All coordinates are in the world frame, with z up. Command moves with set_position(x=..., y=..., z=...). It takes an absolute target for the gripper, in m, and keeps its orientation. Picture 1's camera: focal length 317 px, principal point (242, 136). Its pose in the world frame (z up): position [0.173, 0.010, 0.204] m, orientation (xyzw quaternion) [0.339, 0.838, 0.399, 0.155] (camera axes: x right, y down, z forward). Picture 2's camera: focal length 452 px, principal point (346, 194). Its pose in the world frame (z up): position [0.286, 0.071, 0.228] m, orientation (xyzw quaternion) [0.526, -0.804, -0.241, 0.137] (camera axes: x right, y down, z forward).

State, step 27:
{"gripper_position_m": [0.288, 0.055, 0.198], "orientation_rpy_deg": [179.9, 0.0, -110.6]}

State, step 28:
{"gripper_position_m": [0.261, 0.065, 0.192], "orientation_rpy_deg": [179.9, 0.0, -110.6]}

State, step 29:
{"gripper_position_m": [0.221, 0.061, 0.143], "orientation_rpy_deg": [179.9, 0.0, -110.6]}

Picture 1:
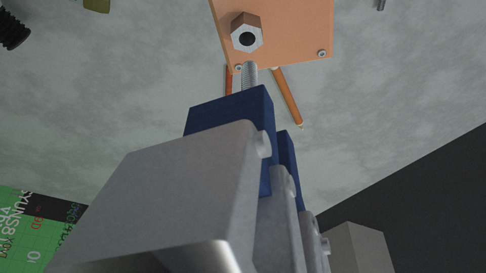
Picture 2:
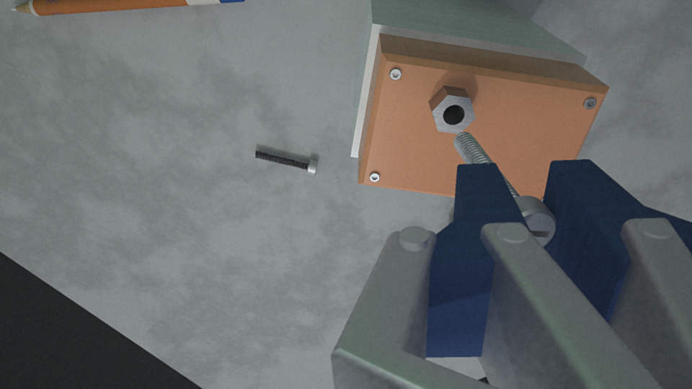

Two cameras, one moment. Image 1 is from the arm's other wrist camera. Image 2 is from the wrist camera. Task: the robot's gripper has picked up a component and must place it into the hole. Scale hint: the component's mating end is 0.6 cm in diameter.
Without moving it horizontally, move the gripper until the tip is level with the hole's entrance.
set_position(x=0.221, y=0.061, z=0.125)
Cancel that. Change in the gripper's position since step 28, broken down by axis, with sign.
[-0.040, -0.004, -0.049]
